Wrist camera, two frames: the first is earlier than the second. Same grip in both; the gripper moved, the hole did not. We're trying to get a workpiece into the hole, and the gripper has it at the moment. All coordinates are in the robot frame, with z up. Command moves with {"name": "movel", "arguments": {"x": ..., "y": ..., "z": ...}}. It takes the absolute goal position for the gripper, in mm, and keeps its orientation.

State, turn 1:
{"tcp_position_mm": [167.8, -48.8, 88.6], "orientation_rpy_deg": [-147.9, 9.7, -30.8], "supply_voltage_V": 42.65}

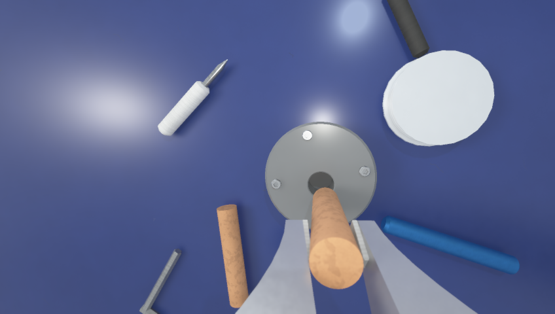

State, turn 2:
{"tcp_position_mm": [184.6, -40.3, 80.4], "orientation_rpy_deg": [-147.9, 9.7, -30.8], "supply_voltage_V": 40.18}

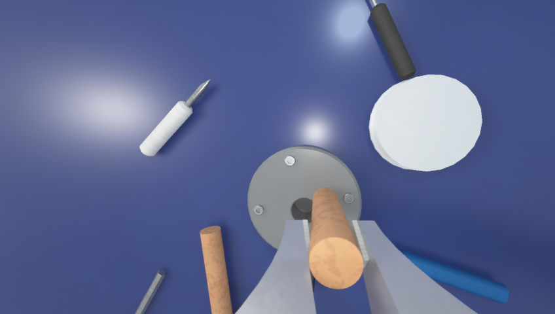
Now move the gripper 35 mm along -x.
{"name": "movel", "arguments": {"x": 149.6, "y": -40.3, "z": 80.4}}

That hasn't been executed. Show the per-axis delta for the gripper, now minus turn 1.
[16.8, 8.5, -8.2]
